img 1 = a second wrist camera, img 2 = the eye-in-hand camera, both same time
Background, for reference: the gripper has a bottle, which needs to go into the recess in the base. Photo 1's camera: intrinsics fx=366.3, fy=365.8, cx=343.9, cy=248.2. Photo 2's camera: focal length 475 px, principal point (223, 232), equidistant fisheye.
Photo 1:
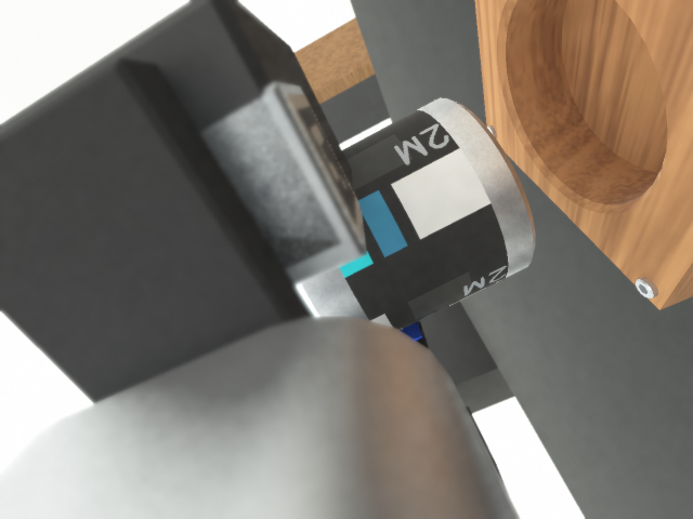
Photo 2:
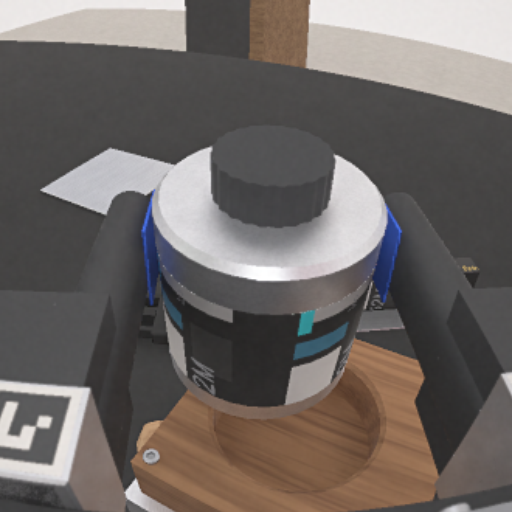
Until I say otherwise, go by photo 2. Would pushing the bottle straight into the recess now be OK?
No. Tilt the bottle's tail end 4° away from the camera, pivoting on its leading end. Move the bottle 18.2 mm right and 10.6 mm towards the camera. Then guide it straight in.
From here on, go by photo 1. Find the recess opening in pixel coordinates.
(561, 105)
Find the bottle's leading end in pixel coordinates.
(479, 184)
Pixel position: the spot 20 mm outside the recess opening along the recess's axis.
(495, 138)
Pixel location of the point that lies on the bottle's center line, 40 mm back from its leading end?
(376, 237)
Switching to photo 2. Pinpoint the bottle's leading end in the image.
(259, 344)
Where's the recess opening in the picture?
(298, 412)
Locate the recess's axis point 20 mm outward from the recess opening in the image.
(305, 382)
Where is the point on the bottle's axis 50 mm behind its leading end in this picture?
(267, 238)
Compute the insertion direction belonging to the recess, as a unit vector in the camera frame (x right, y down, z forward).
[0.00, 0.82, 0.58]
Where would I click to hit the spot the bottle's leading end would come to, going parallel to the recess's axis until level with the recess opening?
(255, 385)
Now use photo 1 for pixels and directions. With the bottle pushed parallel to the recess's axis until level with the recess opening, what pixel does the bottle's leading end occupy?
(548, 150)
